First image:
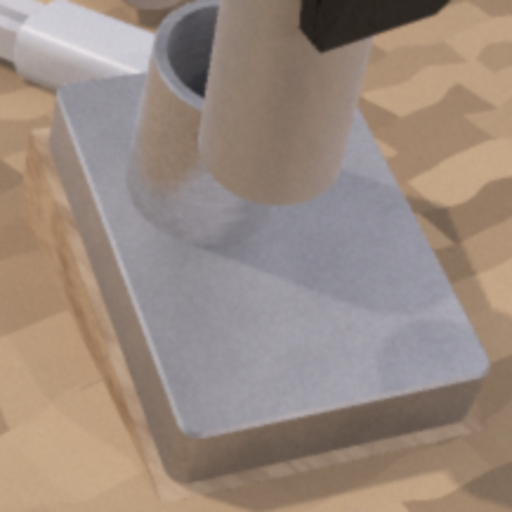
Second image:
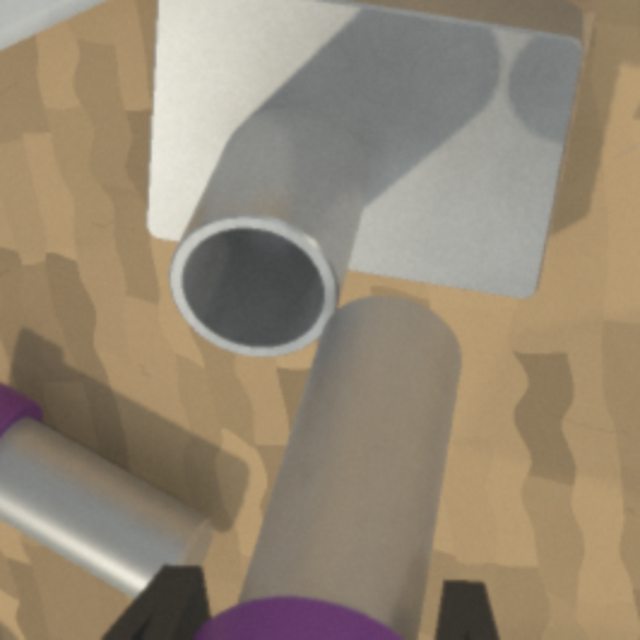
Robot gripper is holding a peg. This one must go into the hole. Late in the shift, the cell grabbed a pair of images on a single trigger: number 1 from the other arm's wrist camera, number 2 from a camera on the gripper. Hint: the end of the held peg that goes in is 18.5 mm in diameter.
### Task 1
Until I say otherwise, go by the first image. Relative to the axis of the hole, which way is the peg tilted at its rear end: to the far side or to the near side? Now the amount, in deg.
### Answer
0°

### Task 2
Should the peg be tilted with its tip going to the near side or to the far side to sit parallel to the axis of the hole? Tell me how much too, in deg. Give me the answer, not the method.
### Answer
0°

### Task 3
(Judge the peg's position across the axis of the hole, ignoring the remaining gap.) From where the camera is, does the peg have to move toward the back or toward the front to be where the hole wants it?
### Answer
back

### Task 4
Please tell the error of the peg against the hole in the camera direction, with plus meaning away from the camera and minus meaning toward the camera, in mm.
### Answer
-18 mm

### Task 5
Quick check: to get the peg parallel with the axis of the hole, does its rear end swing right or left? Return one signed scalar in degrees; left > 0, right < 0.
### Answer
-4
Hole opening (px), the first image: [235, 55]
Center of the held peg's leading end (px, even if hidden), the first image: [269, 154]
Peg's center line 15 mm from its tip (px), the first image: [285, 73]
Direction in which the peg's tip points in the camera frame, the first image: [-0.07, 0.73, 0.68]
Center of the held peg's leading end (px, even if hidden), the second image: [392, 345]
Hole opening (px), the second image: [253, 288]
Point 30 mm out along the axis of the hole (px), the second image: [188, 466]
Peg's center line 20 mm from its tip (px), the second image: [362, 471]
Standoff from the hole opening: 3 mm
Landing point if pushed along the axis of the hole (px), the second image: [394, 331]
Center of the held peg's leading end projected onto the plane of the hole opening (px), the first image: [265, 167]
